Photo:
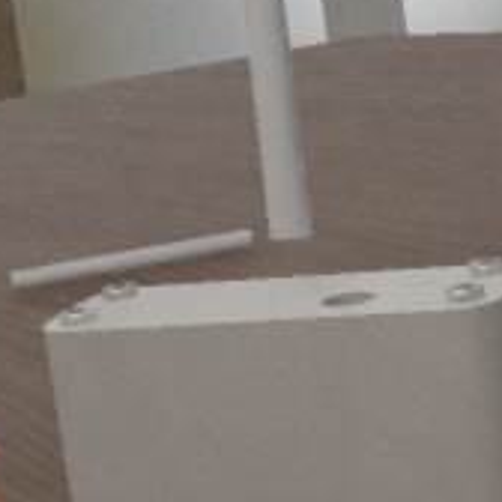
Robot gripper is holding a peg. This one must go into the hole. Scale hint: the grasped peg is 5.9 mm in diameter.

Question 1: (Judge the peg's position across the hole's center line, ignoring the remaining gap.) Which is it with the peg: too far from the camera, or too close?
Too far from the camera, 2.9 mm.
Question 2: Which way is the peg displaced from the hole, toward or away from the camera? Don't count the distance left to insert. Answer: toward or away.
away
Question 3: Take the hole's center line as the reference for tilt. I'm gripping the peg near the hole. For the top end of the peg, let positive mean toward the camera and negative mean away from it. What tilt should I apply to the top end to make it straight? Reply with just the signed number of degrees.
8.2
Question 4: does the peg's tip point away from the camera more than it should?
no
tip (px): (291, 239)
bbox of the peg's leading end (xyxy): [274, 237, 309, 242]
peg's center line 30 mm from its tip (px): (267, 29)
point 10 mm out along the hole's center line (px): (338, 229)
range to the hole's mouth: 22.5 cm
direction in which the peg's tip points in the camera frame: [0.12, 0.99, -0.02]
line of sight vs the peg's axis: 87.3°
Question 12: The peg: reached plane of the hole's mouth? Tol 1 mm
no
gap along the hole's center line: 9.0 mm
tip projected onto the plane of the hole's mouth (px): (300, 301)
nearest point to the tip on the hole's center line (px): (339, 236)
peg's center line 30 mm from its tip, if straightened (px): (262, 29)
